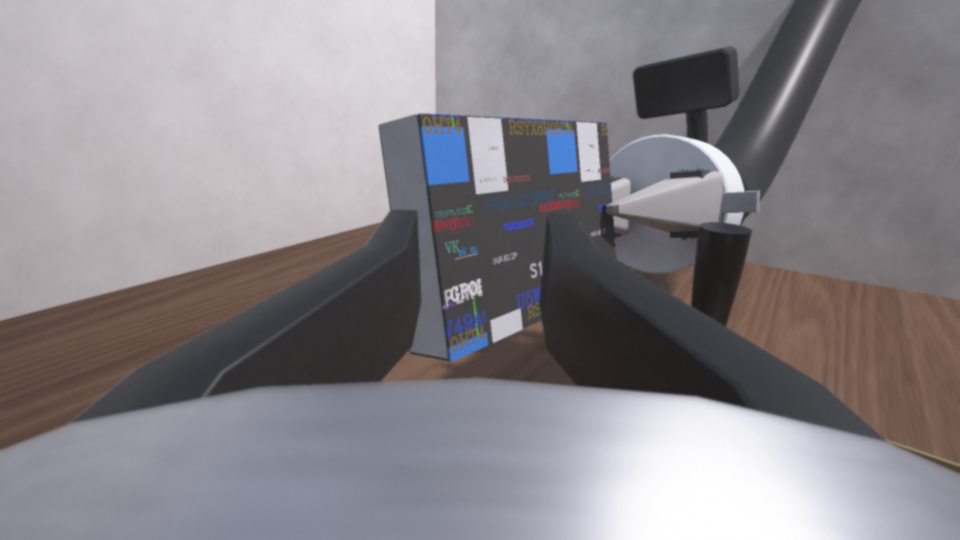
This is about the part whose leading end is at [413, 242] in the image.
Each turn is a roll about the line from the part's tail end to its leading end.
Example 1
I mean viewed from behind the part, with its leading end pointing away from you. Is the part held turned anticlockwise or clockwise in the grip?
Clockwise
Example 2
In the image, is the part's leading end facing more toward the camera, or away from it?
Toward
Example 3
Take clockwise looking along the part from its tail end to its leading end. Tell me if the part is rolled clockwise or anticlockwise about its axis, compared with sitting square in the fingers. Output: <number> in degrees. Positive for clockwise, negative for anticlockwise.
2
